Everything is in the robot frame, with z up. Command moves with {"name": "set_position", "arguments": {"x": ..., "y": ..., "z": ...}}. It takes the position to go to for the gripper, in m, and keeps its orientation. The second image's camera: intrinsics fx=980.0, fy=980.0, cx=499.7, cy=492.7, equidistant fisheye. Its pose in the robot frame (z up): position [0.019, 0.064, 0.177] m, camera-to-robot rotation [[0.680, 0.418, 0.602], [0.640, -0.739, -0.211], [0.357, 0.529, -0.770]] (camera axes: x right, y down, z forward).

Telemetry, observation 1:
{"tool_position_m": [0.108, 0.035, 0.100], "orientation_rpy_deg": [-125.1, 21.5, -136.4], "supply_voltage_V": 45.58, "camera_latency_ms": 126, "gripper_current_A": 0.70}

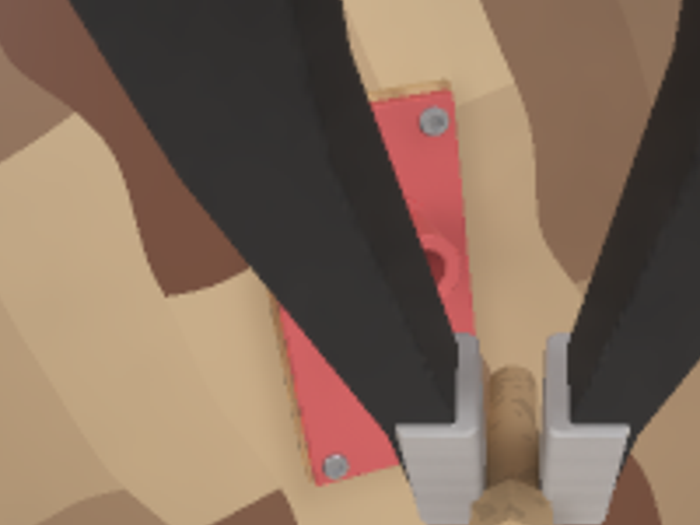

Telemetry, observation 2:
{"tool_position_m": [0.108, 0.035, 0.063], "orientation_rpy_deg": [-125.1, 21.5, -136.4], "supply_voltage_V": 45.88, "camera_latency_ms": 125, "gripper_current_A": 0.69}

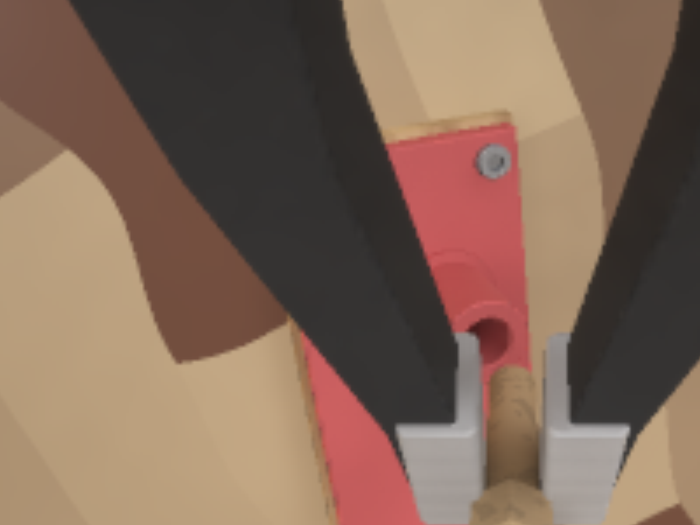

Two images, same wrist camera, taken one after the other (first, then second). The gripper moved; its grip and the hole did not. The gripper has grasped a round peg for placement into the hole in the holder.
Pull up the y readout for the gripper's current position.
0.035

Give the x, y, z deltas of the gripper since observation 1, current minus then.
[0.000, 0.000, -0.037]
